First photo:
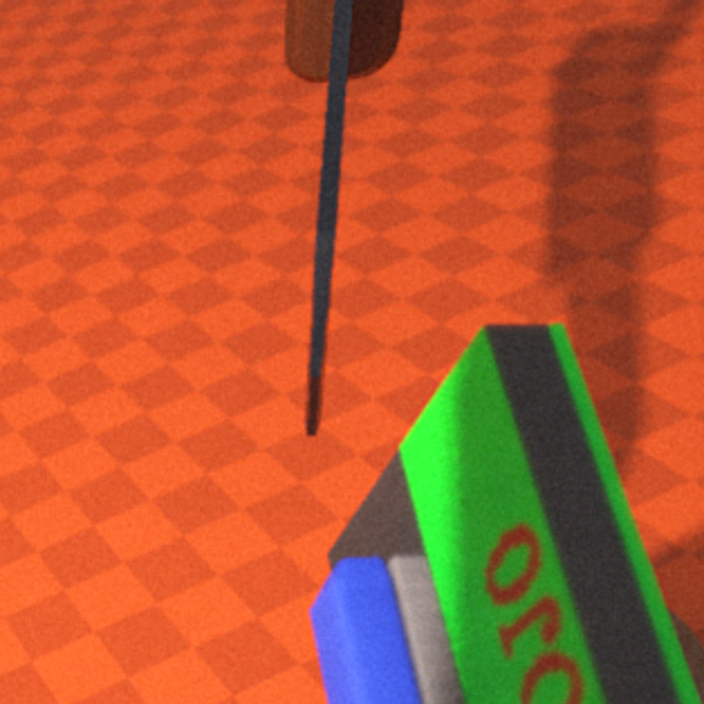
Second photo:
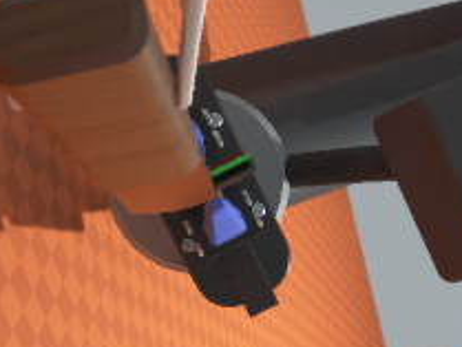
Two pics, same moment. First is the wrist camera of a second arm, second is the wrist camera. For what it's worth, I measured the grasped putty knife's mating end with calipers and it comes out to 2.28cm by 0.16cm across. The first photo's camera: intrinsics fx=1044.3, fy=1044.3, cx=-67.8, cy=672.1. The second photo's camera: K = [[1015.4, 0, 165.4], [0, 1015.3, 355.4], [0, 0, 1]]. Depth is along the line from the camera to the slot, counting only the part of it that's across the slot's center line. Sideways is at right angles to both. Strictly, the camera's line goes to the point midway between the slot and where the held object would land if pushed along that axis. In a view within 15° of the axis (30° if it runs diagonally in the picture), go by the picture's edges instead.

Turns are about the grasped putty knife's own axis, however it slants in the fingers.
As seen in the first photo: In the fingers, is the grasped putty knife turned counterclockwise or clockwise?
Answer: clockwise
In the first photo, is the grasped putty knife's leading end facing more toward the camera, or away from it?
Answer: toward
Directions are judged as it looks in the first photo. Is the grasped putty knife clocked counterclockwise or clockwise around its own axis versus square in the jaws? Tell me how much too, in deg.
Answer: clockwise, 9°
